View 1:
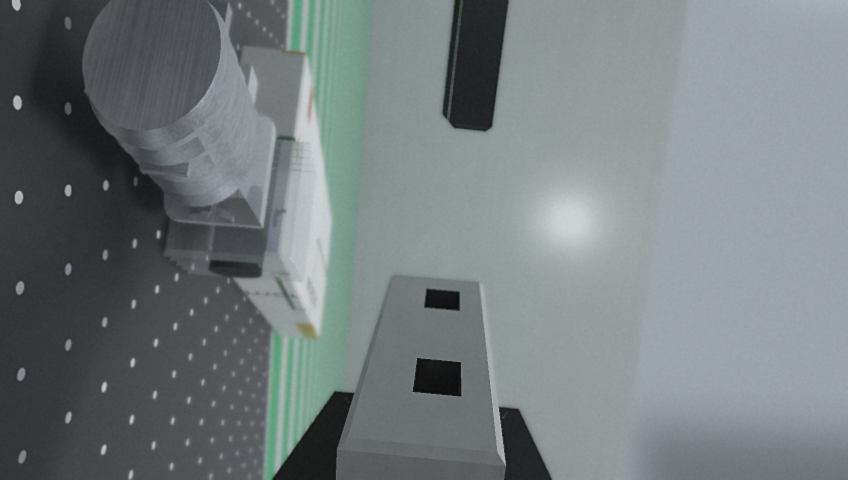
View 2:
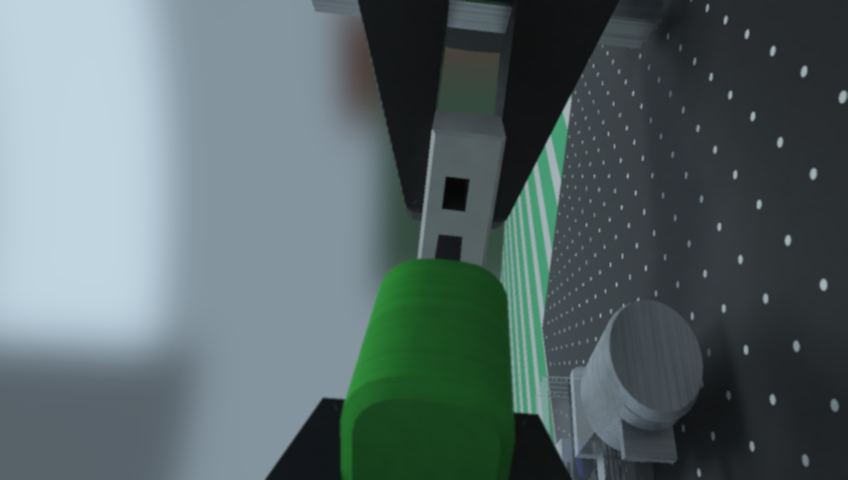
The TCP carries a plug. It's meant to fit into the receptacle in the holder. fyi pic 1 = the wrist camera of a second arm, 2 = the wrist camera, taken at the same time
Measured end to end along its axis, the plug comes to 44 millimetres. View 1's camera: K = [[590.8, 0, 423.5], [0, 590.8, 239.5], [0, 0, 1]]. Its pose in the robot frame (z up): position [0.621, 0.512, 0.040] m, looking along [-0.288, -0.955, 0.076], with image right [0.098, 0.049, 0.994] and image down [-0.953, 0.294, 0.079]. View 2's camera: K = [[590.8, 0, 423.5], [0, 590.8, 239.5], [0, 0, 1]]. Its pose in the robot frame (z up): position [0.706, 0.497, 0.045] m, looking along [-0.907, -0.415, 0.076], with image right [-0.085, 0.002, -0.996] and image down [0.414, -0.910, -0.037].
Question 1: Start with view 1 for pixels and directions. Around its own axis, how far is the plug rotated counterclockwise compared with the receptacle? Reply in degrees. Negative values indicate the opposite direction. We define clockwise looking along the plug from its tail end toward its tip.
2.5

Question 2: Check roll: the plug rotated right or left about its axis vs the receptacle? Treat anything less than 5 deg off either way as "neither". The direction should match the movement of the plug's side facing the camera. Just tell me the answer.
neither

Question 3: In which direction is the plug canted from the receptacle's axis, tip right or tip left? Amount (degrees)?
left, 1.5 deg

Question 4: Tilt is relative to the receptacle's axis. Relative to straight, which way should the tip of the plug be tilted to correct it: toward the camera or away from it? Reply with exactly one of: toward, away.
away

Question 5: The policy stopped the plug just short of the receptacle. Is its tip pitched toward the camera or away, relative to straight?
Its tip is pitched toward the camera.
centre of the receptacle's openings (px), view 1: (440, 332)
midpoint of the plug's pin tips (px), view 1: (461, 123)
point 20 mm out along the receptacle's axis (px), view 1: (454, 177)
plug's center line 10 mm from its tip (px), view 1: (472, 32)
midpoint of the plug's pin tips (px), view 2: (444, 304)
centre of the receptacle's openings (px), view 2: (449, 241)
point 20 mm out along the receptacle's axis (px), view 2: (446, 286)
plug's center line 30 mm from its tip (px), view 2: (429, 430)
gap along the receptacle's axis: 26.2 mm
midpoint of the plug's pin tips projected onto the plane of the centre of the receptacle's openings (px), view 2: (448, 242)
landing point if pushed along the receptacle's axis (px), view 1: (441, 331)
